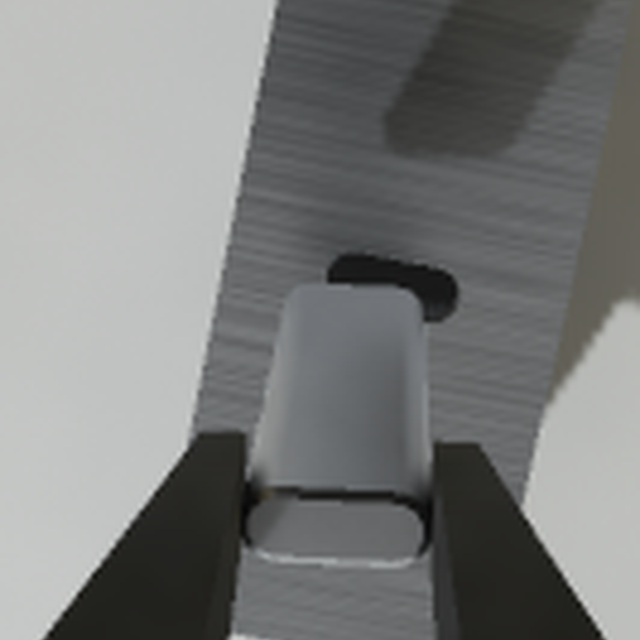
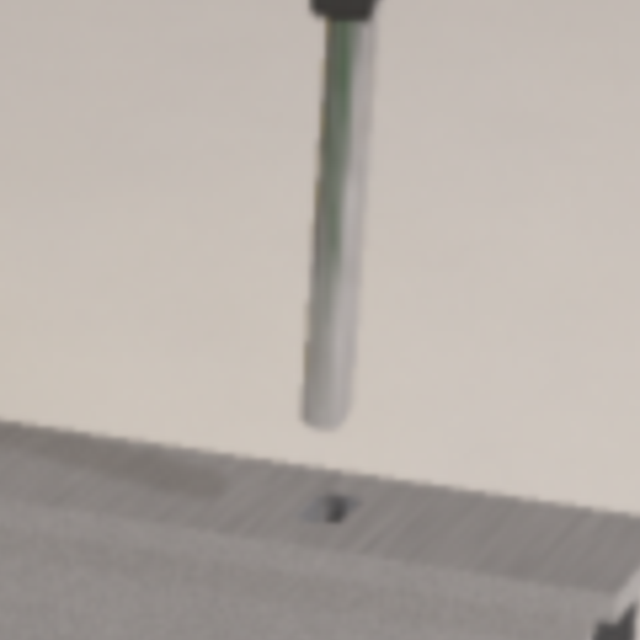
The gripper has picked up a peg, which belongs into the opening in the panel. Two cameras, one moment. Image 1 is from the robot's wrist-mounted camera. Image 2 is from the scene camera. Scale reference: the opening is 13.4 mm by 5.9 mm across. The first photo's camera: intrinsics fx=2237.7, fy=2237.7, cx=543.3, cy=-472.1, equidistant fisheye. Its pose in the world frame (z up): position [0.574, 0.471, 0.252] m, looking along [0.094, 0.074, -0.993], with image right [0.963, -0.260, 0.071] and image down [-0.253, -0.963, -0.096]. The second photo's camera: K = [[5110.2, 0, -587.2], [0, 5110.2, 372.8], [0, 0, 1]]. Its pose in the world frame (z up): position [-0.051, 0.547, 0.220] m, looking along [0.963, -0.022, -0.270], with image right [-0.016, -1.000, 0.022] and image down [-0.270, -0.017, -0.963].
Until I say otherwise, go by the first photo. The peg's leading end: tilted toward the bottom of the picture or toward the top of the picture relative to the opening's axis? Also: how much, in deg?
0°
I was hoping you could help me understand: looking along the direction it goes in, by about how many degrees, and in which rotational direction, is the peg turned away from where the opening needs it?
9° counterclockwise
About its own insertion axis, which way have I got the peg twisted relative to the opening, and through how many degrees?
Counterclockwise, through 9 degrees.
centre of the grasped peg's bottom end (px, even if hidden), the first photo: [353, 312]
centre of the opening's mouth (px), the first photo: [393, 288]
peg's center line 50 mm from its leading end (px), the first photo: [339, 479]
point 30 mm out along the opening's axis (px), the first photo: [395, 370]
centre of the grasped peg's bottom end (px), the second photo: [326, 416]
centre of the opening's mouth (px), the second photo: [328, 508]
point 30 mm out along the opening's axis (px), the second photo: [345, 277]
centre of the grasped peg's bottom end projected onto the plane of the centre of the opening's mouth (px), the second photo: [319, 516]
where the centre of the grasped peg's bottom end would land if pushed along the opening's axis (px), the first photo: [355, 279]
